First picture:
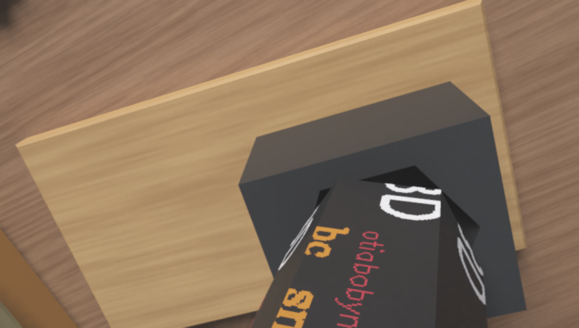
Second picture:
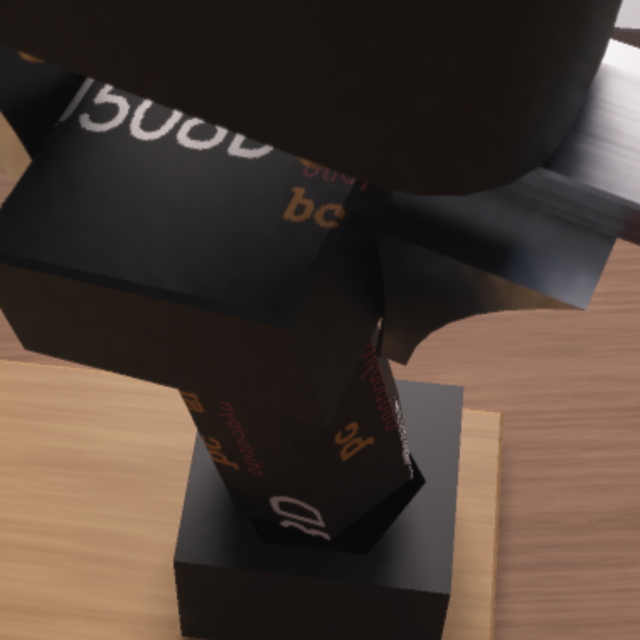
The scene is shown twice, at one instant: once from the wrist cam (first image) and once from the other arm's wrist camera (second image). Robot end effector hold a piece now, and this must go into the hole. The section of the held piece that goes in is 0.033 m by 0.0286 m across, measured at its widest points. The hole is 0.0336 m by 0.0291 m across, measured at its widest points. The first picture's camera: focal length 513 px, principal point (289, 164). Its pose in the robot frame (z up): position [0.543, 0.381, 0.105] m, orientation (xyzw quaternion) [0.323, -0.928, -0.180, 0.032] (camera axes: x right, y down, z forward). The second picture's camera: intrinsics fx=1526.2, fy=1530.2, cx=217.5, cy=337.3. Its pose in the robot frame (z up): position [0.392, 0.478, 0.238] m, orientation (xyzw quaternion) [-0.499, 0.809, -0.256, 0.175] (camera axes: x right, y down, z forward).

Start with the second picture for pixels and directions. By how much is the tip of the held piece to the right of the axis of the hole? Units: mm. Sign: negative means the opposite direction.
-0.9
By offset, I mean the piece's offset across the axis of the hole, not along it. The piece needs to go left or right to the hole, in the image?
Right
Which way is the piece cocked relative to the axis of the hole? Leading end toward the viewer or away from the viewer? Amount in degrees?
toward, 1 deg
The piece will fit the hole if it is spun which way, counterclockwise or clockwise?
counterclockwise
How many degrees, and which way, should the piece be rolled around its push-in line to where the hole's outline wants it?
18° counterclockwise.
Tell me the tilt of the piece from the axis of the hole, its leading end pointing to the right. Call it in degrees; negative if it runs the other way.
13
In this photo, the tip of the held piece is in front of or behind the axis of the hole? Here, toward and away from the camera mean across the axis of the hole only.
behind
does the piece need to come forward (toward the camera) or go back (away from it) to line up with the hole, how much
forward, 1.1 mm
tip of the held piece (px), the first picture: (382, 256)
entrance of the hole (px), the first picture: (386, 249)
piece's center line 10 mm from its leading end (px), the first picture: (375, 292)
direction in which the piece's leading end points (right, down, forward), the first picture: [0.28, -0.41, 0.87]
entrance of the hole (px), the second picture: (323, 470)
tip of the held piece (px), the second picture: (319, 452)
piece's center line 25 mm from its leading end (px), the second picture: (284, 362)
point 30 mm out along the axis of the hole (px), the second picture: (329, 365)
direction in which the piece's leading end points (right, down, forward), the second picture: [0.26, 0.60, 0.76]
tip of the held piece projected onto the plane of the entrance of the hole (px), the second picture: (318, 464)
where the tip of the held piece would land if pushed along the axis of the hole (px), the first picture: (380, 245)
